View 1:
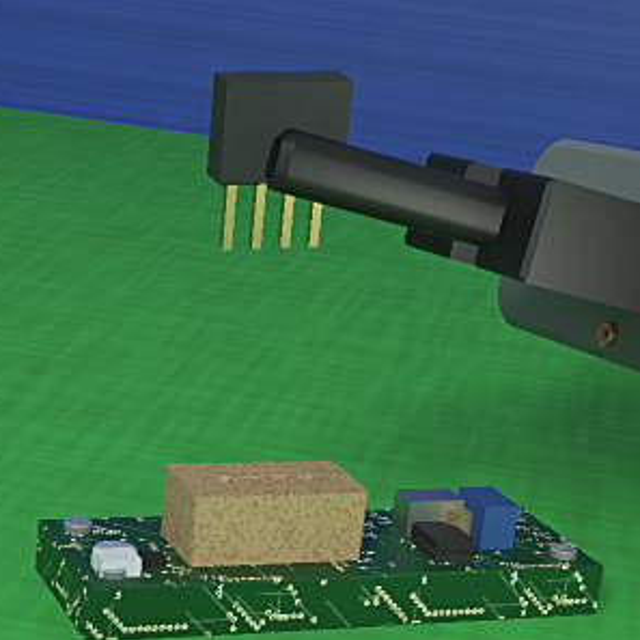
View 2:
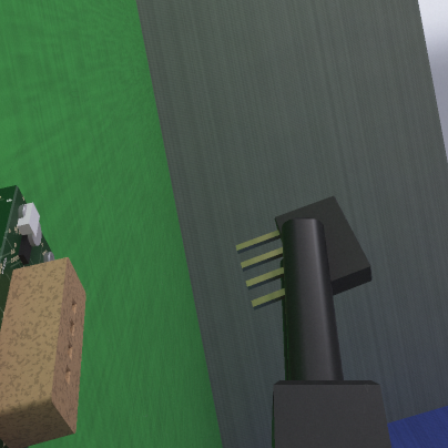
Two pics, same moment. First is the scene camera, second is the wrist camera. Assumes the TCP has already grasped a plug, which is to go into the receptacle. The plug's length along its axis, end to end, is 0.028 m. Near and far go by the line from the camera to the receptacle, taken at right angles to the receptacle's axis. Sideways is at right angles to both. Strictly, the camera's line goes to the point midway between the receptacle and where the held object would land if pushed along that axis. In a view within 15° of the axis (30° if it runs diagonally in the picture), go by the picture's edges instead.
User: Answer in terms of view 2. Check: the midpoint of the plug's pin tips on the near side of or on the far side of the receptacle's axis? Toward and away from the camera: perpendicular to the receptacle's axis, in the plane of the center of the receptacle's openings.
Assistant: Far side
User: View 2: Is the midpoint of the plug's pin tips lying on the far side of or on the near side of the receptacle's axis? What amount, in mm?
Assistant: Far side, 2.5 mm
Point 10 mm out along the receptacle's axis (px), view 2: (116, 327)
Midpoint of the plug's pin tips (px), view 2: (244, 276)
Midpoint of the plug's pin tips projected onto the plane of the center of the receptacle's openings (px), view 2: (73, 318)
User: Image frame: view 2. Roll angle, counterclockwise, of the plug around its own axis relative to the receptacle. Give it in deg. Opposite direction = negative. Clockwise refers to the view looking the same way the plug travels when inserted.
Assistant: 0
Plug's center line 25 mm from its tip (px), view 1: (282, 95)
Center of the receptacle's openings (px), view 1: (267, 478)
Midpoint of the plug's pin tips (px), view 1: (269, 246)
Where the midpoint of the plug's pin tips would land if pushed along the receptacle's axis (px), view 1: (242, 479)
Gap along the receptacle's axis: 40.5 mm
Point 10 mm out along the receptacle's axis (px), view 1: (274, 423)
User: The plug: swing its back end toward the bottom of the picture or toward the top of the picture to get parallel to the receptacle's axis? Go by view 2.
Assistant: Down
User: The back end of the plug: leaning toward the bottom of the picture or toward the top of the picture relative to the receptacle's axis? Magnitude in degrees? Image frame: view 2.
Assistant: Up, 6 deg
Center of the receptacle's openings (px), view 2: (71, 338)
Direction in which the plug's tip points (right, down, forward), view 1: [-0.07, 0.89, 0.46]
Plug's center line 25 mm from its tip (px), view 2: (340, 240)
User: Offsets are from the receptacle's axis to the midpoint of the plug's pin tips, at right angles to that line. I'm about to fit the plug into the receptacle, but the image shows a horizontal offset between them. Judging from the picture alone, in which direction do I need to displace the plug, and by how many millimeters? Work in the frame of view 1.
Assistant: Right, 4.3 mm.
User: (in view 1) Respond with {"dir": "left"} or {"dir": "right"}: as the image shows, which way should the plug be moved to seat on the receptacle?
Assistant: {"dir": "right"}
